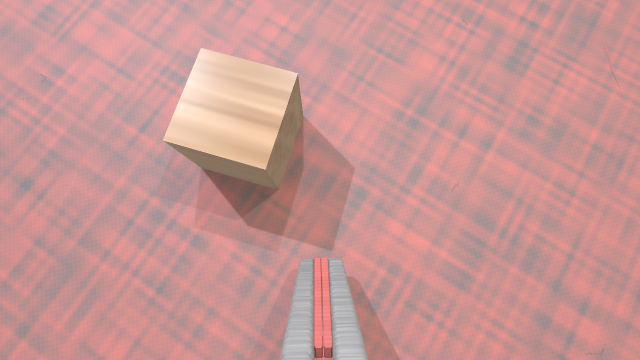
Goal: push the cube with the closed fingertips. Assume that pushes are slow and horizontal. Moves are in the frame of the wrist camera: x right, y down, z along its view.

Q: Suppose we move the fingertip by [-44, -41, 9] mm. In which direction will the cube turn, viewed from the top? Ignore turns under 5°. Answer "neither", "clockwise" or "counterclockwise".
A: clockwise
